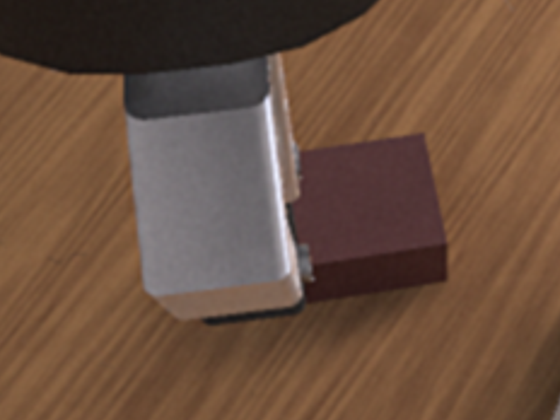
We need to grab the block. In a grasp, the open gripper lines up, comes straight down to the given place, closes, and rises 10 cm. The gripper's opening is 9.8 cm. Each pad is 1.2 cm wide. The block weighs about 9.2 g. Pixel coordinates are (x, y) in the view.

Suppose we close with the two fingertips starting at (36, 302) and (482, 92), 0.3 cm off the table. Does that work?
No
